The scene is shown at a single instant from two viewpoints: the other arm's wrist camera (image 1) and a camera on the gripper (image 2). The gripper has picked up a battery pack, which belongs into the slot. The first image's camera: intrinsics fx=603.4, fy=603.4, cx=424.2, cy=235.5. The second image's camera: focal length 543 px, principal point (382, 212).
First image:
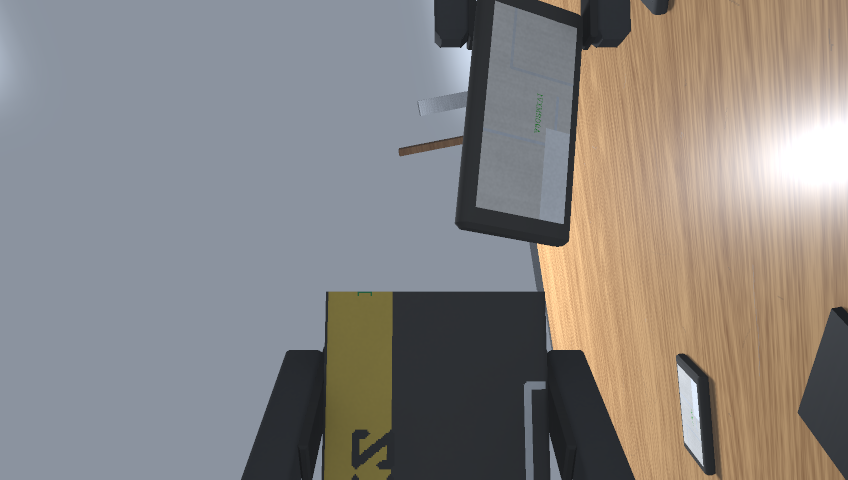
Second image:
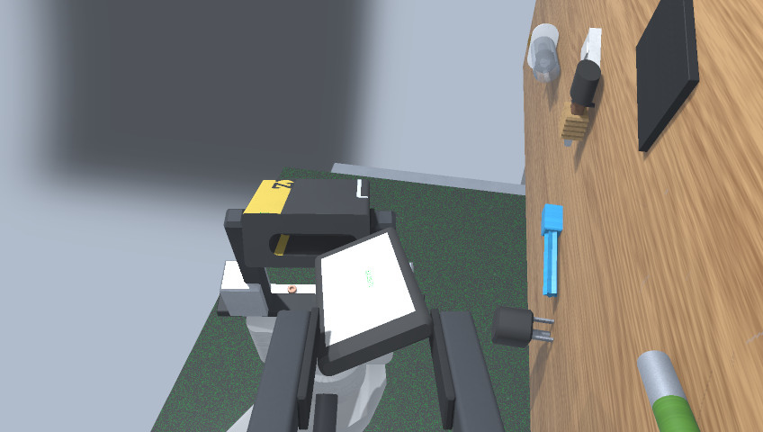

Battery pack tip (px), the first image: (512, 237)
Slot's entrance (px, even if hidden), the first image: (446, 293)
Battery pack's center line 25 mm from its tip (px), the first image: (520, 140)
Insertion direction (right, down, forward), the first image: [0.00, 0.99, -0.15]
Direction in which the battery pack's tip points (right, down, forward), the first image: [-0.11, 0.98, -0.17]
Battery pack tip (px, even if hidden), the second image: (356, 247)
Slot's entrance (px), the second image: (313, 245)
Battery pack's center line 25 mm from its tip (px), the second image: (362, 279)
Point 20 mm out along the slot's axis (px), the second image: (307, 269)
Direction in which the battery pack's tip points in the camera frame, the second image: [-0.13, -0.34, 0.93]
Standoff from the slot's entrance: 14.0 mm
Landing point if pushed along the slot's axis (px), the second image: (357, 232)
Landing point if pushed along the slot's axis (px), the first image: (514, 295)
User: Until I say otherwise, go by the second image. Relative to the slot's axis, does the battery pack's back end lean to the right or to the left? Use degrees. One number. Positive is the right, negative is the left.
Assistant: 5.8
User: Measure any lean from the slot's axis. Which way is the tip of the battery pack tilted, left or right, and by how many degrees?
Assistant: Left, 5.8 degrees
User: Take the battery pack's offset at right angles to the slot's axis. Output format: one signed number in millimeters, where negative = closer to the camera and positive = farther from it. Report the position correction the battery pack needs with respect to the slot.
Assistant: 7.9
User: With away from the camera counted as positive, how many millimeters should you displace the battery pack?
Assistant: 7.9 mm
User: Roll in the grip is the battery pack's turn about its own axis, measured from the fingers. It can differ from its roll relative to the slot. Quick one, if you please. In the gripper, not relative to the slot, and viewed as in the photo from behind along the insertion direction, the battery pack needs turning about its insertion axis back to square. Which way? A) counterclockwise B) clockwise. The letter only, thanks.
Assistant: B
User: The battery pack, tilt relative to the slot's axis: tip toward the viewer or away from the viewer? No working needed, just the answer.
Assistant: Away
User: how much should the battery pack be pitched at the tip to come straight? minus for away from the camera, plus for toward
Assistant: +1.9°
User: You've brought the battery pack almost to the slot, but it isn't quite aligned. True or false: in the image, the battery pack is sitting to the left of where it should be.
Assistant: False
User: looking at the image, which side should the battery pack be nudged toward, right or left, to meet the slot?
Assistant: left
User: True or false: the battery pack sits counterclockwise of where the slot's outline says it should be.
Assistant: True.
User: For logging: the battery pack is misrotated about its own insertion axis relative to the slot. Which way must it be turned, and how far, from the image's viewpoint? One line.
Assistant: clockwise 22.0 degrees
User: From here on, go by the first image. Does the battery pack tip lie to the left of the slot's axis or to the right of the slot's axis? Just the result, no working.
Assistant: Right
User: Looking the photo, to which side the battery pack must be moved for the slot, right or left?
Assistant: Left
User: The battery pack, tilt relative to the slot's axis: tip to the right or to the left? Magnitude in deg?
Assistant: 5.9° left
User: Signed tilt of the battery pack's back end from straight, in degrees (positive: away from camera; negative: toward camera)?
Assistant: +1.6°
